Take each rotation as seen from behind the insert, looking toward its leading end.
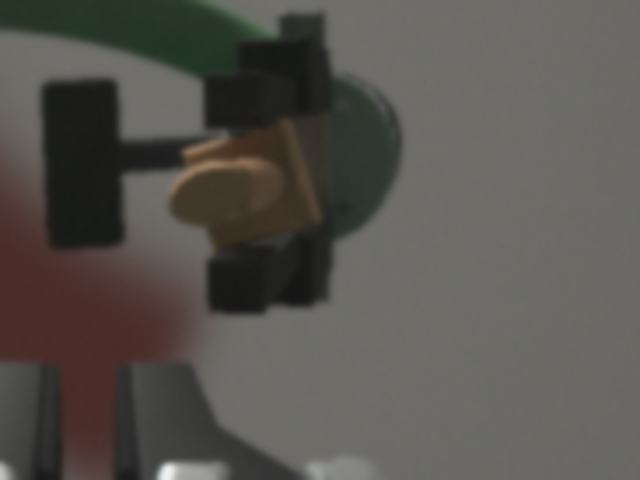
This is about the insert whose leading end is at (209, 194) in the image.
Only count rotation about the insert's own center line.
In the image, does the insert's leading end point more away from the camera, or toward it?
toward
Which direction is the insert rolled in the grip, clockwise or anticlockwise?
clockwise
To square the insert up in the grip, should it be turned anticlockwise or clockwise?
anticlockwise
